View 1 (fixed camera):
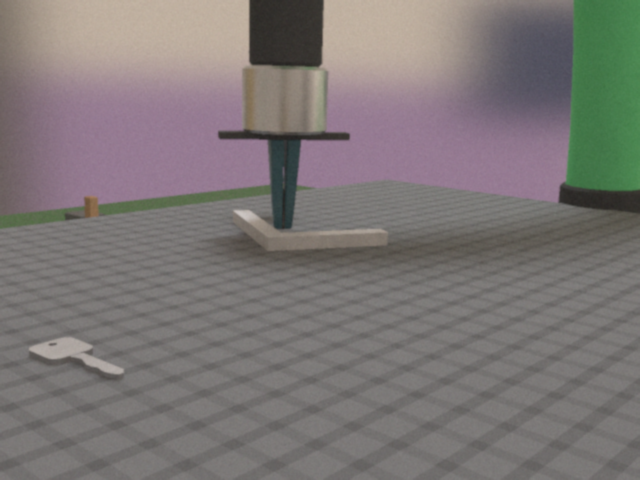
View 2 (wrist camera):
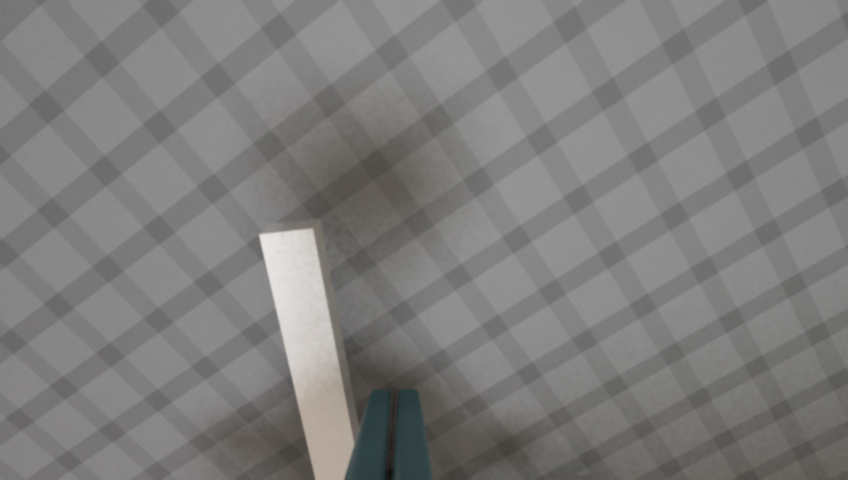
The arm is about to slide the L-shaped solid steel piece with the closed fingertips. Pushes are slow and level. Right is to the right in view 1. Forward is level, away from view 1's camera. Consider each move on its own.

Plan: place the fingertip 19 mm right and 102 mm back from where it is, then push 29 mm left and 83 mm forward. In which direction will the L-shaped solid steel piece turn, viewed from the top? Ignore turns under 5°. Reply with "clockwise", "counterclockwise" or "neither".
clockwise

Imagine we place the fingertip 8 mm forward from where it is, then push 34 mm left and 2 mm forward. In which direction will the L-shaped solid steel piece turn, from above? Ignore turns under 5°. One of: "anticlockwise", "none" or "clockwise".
anticlockwise

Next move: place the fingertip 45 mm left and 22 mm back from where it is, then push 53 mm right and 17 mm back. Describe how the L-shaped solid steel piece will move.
It slides, and turns counterclockwise by about 10° (seen from above).

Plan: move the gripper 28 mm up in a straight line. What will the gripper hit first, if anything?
Nothing

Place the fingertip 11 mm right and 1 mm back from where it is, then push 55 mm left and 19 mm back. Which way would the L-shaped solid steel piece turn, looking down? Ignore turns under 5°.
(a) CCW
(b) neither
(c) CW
a

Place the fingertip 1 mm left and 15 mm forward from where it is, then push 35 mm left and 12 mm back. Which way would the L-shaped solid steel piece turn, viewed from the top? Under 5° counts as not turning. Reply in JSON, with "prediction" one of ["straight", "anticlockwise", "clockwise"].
{"prediction": "anticlockwise"}

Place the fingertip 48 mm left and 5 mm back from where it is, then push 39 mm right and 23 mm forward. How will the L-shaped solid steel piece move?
It slides, and turns clockwise by about 25° (seen from above).

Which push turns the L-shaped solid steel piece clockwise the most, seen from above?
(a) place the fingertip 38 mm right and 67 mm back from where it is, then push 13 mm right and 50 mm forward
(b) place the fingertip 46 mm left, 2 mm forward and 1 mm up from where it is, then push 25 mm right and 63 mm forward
(b)

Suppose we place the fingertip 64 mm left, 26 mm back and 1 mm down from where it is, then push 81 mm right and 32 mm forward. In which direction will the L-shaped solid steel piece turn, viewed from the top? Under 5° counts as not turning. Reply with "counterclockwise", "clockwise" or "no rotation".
clockwise

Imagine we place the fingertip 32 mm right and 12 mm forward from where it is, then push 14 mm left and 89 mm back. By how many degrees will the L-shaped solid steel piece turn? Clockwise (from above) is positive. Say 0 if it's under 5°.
21
